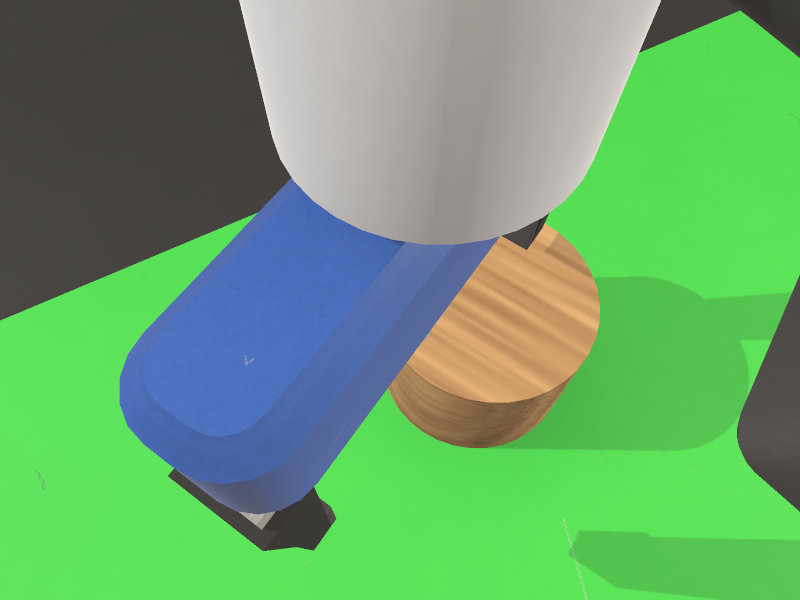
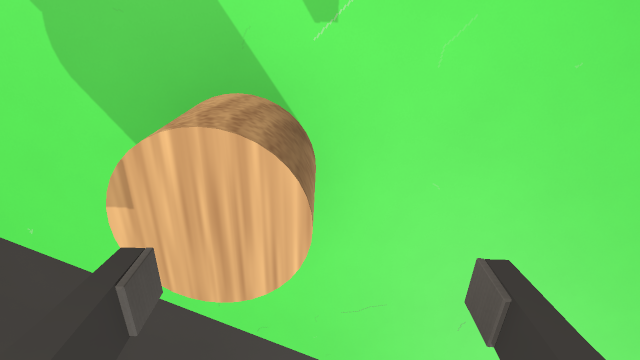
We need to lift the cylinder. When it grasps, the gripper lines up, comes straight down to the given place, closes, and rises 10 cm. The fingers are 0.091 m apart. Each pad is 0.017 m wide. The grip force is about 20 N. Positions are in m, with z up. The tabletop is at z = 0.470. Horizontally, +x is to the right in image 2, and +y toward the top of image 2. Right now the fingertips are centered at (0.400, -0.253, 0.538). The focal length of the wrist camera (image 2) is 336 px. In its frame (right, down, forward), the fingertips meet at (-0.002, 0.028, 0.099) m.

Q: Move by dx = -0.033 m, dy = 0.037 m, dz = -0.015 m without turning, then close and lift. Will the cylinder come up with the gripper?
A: No
